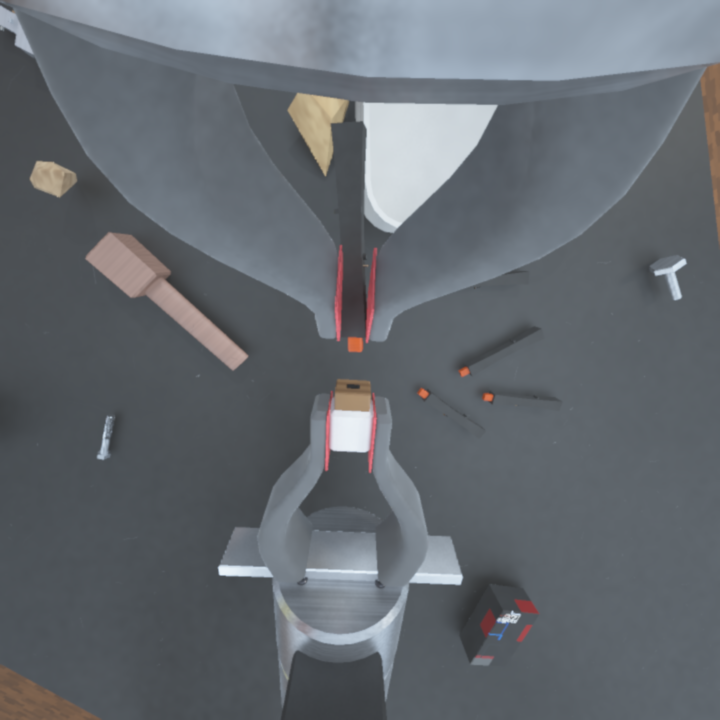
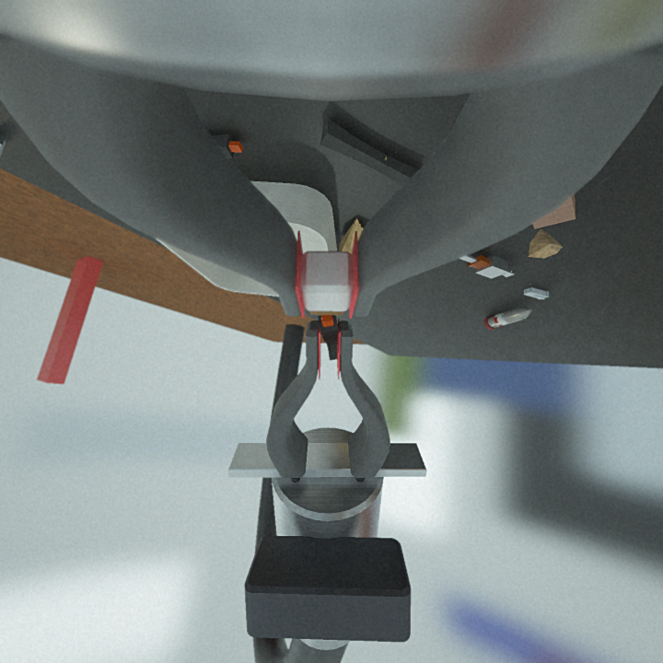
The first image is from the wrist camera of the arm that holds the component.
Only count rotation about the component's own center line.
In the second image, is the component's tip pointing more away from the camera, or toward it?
Toward

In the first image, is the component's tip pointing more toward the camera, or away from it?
Away
